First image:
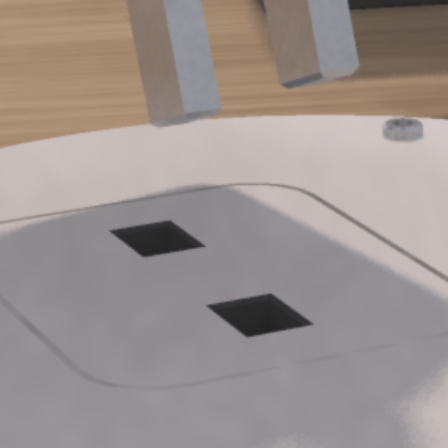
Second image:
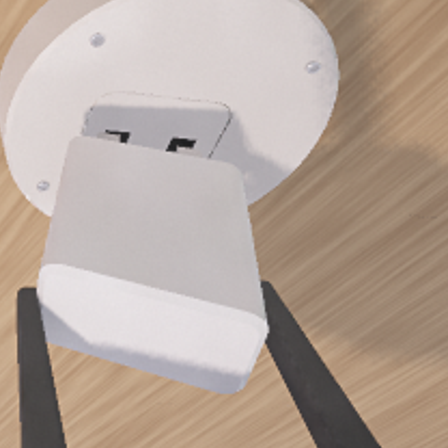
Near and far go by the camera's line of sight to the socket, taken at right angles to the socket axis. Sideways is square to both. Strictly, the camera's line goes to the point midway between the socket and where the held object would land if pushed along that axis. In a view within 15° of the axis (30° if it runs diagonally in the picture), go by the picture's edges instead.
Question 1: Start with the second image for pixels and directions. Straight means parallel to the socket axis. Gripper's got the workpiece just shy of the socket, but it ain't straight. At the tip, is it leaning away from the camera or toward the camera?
Away

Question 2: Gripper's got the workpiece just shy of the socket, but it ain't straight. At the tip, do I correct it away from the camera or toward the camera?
Toward

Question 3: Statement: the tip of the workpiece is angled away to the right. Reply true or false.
true

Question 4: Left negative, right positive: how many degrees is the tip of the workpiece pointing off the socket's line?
17°

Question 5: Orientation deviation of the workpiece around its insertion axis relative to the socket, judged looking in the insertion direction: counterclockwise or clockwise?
counterclockwise

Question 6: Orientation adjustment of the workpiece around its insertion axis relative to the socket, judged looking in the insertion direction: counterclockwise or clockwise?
clockwise

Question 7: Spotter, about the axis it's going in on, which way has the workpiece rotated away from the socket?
Counterclockwise

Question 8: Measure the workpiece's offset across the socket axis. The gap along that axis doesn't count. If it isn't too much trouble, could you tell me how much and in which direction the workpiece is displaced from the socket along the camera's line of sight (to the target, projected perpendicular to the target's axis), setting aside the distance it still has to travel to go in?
11.6 mm toward the camera

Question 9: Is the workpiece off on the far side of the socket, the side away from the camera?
No

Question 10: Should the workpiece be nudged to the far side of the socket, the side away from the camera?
Yes

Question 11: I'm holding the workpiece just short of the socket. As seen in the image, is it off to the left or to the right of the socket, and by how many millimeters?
To the left, 0.7 mm

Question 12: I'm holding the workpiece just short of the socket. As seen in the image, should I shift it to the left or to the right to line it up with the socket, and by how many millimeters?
To the right, 0.7 mm
